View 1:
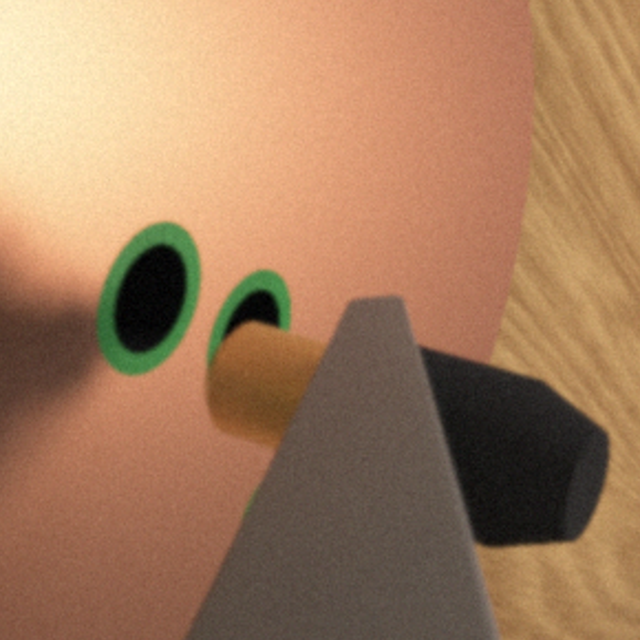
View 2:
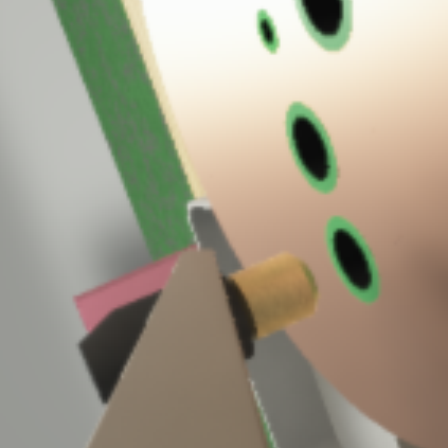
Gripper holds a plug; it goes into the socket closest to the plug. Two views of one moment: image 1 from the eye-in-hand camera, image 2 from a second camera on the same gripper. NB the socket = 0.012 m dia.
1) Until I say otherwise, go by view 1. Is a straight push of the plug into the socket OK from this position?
No. Tilt the plug's rear end 2° down in the image, pivoting on its tip. Move the plug 5 mm up in the image and 1 mm toward the camera. Then guide it straight in.
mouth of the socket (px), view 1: (151, 299)
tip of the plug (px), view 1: (227, 373)
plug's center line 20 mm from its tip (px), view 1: (401, 428)
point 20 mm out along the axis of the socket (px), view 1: (310, 353)
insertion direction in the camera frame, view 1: [-0.85, -0.29, 0.45]
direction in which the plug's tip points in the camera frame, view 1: [-0.87, -0.25, 0.43]
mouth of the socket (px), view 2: (351, 259)
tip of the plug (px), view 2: (306, 280)
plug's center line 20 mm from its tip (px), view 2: (198, 327)
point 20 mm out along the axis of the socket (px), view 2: (253, 305)
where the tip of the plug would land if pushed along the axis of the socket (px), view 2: (362, 254)
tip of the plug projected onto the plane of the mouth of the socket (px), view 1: (142, 343)
